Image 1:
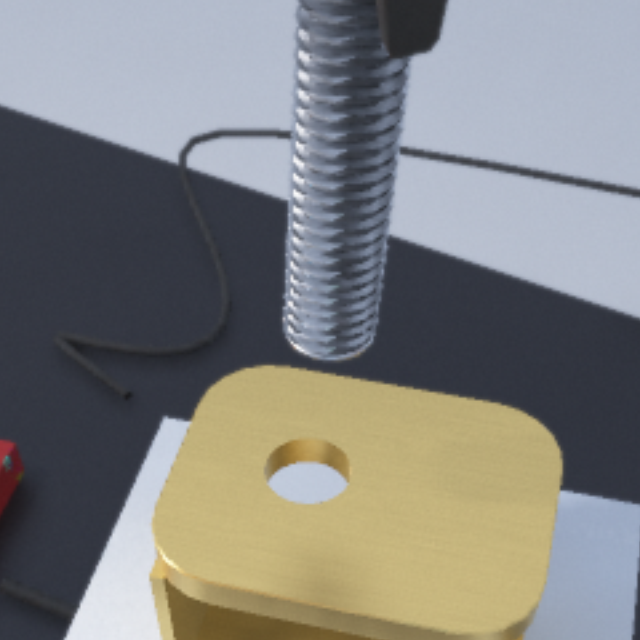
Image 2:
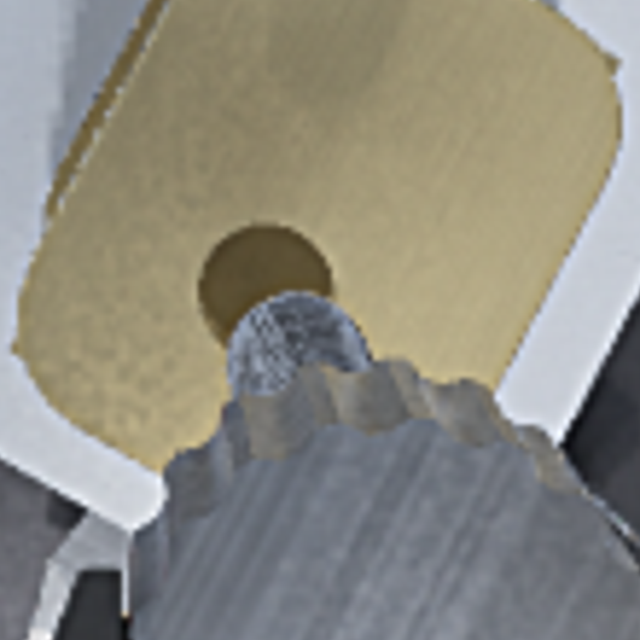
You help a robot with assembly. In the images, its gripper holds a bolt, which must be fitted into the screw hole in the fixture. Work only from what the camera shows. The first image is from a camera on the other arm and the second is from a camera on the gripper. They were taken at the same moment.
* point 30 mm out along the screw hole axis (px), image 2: [277, 371]
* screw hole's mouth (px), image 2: [266, 293]
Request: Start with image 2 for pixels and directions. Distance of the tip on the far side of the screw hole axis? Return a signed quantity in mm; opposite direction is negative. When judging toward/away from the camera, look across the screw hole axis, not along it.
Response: -2.6
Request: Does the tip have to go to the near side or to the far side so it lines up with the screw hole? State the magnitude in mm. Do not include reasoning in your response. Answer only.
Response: far side, 2.6 mm
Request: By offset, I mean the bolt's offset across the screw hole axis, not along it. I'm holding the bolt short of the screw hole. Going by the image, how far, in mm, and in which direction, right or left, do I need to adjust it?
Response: 2.4 mm, left
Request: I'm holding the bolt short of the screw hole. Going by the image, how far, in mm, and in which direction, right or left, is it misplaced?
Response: 2.4 mm, right
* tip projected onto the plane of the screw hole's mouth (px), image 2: [281, 269]
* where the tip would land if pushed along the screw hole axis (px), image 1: [324, 474]
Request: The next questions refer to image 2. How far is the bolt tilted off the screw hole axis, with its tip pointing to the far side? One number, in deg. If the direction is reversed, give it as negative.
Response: 2
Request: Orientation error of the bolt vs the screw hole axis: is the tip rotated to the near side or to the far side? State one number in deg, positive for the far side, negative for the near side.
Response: 2
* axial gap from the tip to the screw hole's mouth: 36.3 mm
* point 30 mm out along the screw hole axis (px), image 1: [309, 355]
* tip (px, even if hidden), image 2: [297, 363]
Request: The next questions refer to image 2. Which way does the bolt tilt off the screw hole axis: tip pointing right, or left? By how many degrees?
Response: left, 2°
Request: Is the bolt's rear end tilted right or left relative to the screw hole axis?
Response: right
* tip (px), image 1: [329, 331]
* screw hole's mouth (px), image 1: [308, 470]
